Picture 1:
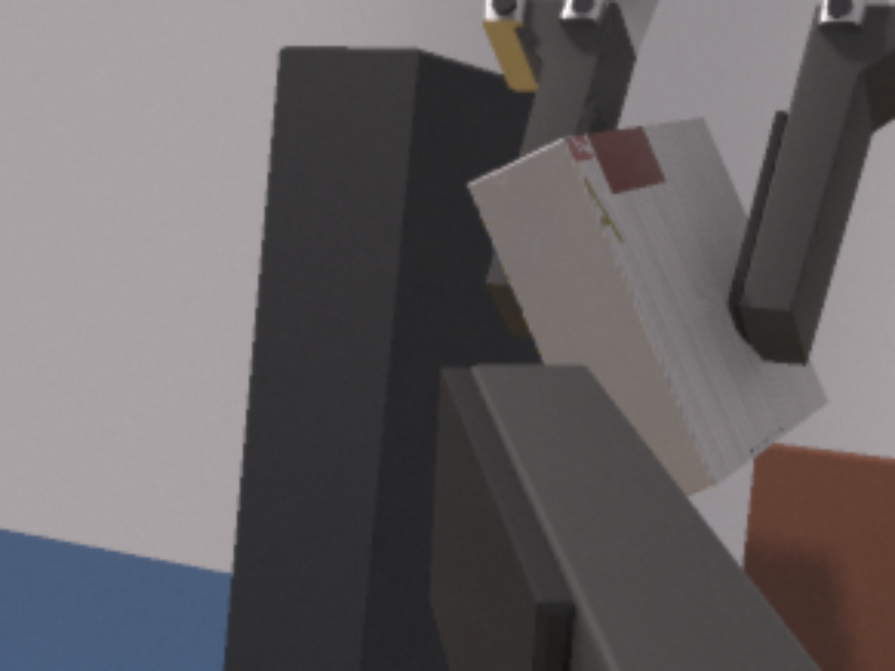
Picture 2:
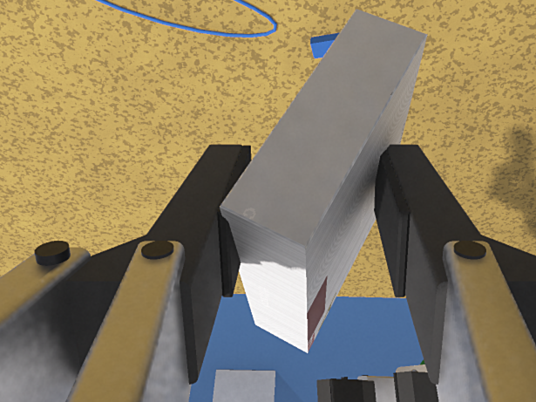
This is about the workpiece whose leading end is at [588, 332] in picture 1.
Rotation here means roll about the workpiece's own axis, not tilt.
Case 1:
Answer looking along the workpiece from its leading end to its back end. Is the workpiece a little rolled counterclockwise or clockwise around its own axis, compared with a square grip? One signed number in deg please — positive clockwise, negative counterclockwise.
-28
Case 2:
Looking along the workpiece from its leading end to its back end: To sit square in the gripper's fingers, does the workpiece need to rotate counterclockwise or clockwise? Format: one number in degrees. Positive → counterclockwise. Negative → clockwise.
-28
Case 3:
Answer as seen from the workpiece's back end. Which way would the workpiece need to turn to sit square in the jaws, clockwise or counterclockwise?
counterclockwise
